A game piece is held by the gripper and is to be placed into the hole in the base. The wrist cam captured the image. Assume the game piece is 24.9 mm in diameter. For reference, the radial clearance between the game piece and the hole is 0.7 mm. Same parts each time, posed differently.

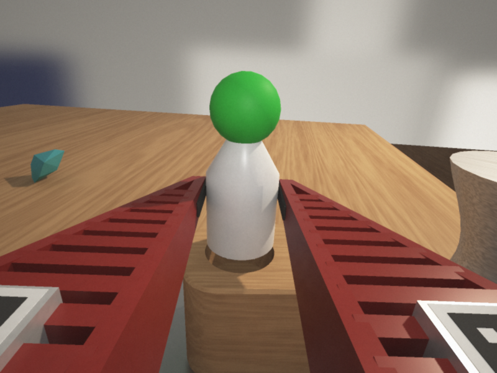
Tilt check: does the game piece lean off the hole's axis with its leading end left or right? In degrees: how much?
0 degrees
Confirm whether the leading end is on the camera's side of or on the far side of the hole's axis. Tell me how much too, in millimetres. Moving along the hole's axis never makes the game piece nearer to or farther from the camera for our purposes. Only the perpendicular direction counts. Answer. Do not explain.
0.0 mm
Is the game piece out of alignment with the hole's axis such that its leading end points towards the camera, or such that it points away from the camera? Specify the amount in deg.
0 degrees
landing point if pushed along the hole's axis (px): (239, 250)

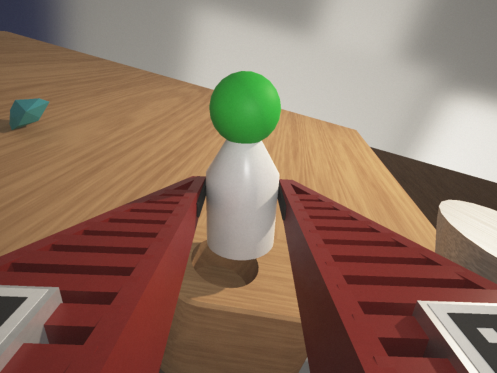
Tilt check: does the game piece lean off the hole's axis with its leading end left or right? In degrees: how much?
right, 12 degrees
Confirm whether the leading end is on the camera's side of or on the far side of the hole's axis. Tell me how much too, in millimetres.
far side, 1.9 mm
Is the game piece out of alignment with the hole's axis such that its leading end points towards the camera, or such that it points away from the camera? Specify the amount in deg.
towards, 3 degrees
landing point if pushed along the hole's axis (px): (234, 259)

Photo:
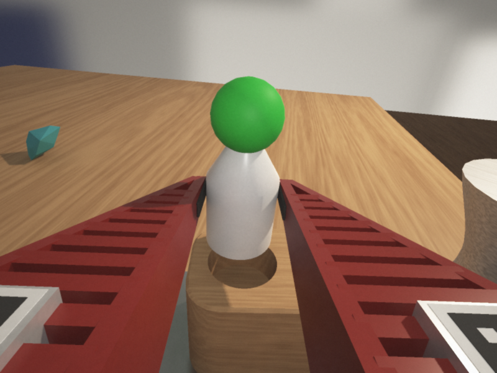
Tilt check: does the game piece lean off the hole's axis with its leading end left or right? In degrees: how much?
0 degrees
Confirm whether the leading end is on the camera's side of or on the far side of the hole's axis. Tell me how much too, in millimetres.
far side, 6.1 mm
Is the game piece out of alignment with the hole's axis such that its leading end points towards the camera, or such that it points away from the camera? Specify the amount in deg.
away, 3 degrees
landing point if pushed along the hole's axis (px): (237, 249)

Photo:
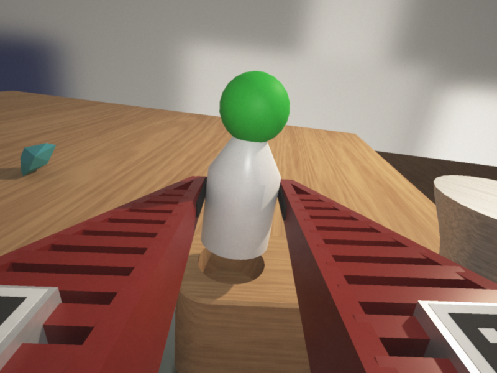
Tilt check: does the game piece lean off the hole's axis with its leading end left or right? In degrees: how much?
left, 2 degrees
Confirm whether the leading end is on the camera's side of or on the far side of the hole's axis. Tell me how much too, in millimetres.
camera's side, 2.9 mm
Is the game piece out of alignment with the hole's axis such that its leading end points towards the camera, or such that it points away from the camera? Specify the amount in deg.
towards, 3 degrees
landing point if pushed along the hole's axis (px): (231, 265)
